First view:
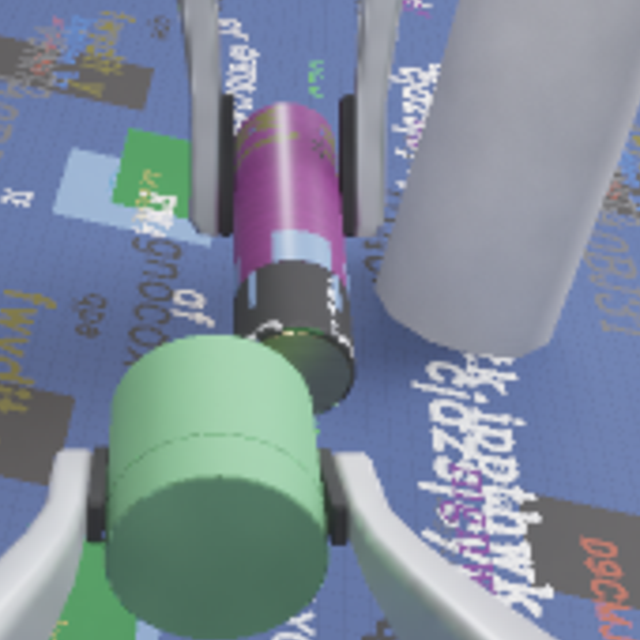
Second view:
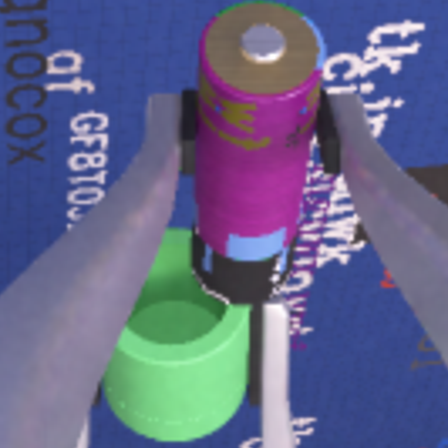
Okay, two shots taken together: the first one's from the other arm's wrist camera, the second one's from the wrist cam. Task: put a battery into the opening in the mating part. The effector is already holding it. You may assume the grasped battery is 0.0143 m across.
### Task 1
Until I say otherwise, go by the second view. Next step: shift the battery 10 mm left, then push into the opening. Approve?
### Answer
Not yet. Tilt the battery's back end 4° to the far side, pivoting on its leading end. Then make that move, and slide it straight in.
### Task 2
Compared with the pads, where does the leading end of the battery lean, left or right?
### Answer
Left
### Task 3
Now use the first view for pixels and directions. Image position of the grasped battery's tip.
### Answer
(294, 376)
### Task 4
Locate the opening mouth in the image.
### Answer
(211, 414)
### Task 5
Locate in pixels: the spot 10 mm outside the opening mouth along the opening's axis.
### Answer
(209, 361)
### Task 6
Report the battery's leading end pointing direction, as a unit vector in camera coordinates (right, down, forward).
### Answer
[-0.04, 0.63, -0.77]
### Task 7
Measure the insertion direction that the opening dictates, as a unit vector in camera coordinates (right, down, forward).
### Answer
[0.00, 0.58, -0.82]
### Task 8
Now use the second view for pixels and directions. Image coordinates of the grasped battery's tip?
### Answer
(241, 260)
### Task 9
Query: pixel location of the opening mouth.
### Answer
(171, 292)
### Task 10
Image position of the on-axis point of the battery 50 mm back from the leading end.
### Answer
(262, 47)
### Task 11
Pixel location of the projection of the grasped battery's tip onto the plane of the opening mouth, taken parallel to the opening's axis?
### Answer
(240, 290)
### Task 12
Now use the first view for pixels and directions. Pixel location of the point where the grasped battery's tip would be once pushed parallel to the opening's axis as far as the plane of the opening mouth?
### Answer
(299, 418)
